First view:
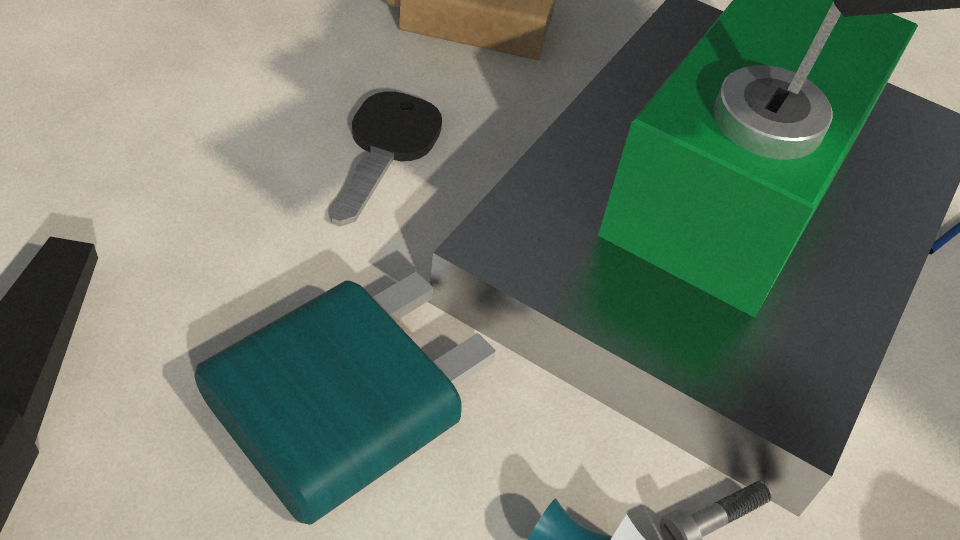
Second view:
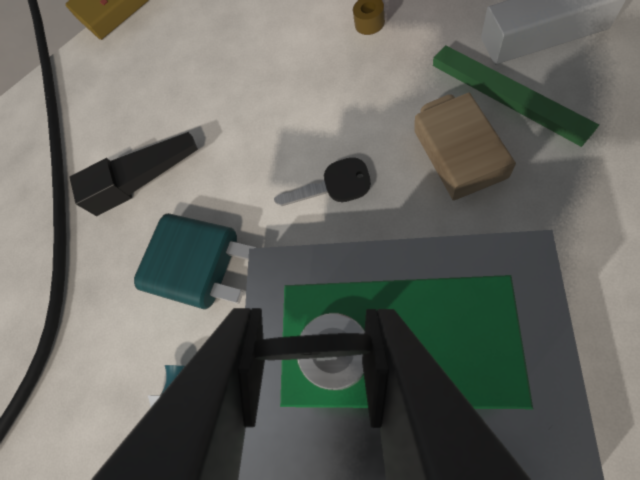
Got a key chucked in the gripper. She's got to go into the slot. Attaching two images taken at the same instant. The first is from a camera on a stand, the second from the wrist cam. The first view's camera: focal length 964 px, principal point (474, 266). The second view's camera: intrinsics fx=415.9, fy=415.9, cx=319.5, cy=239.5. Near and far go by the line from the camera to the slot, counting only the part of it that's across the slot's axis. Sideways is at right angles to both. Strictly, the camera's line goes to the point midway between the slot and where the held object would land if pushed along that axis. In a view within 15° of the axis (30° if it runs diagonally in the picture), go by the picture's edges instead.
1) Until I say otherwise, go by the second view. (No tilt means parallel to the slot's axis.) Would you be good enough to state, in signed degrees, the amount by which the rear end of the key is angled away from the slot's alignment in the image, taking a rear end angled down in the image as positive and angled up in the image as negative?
+2.5°
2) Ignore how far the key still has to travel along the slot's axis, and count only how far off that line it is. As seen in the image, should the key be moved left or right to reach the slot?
Right
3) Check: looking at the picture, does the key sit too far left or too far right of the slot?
Too far left
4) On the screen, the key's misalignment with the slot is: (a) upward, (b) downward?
(b) downward
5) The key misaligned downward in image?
Yes
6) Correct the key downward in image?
No
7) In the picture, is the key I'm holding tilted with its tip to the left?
Yes
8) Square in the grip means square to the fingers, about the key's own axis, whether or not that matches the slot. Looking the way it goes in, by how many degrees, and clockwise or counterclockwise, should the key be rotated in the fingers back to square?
It should be rotated 3.6° clockwise back to square.
